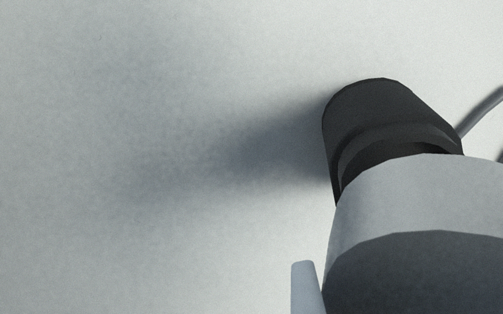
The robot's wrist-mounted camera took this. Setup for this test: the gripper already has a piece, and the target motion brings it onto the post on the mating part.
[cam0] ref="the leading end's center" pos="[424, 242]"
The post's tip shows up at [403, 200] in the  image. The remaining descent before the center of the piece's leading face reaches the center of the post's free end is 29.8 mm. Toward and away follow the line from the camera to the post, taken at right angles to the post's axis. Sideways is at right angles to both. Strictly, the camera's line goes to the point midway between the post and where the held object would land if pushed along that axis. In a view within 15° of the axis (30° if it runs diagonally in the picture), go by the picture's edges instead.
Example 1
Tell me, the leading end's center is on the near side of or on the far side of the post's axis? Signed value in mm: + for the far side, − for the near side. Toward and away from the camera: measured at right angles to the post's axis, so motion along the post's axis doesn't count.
-9.0

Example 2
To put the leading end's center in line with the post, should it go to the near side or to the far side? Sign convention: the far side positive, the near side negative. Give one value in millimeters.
9.0

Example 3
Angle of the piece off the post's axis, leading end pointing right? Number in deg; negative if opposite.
14

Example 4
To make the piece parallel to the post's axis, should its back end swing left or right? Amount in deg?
Right, 14 degrees

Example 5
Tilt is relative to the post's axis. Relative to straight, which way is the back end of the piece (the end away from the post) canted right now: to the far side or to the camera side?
Far side

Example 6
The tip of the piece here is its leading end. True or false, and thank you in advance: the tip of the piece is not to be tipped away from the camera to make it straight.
False

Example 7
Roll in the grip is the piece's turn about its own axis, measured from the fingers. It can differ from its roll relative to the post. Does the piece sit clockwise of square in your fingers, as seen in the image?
Yes

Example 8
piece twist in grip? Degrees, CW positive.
+15°

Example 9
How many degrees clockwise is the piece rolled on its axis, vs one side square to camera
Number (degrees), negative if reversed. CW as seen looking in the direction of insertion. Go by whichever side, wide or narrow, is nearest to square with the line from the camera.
22

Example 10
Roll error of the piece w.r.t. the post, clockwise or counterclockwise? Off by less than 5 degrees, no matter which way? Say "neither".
Clockwise

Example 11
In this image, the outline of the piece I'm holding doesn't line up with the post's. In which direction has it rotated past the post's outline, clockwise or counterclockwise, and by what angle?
Clockwise, 17°.

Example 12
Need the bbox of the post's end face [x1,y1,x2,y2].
[341, 132, 469, 253]

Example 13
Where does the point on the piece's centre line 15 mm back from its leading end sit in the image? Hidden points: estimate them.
[432, 296]

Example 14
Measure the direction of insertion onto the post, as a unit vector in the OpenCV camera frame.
[0.14, -0.47, 0.87]

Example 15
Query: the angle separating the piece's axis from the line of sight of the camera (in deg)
51 degrees

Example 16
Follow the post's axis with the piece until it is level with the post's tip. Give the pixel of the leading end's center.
[393, 181]
